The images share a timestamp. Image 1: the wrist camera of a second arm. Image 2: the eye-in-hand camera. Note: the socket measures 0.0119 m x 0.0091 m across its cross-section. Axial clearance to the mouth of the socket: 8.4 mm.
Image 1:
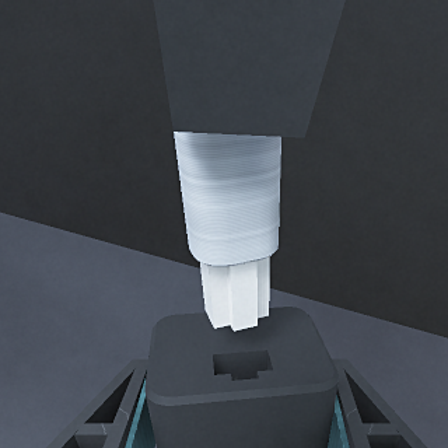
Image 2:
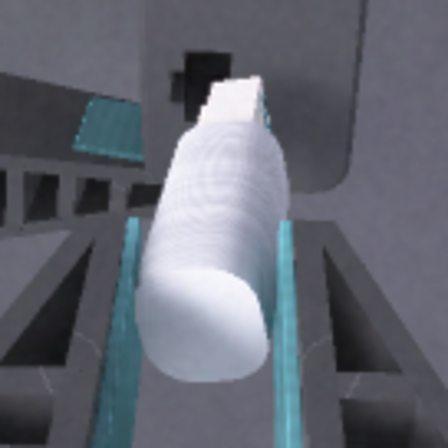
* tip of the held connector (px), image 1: [236, 313]
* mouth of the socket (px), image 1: [242, 362]
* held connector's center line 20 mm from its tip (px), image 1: [232, 220]
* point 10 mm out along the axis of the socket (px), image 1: [241, 321]
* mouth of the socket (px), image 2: [207, 88]
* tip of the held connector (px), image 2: [245, 116]
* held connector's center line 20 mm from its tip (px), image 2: [228, 193]
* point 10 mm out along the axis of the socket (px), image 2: [204, 122]
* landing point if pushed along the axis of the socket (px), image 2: [245, 87]
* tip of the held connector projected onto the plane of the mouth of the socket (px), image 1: [237, 346]
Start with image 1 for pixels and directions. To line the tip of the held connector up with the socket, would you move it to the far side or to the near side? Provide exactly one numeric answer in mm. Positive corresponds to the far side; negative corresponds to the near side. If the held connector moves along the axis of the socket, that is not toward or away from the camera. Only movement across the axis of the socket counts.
-6
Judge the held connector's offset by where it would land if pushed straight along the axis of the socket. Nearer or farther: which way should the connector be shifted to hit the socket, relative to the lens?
Nearer
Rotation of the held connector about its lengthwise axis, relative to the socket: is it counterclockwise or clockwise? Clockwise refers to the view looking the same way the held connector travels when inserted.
counterclockwise
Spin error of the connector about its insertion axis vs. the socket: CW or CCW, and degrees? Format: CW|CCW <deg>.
CCW 12.6
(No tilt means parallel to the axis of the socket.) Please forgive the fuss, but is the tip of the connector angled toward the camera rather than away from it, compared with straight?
No
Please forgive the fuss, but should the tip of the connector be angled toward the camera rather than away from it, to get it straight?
Yes
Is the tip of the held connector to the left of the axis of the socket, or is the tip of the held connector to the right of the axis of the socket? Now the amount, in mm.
1 mm left
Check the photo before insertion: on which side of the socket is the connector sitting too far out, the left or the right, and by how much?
The left, 1 mm
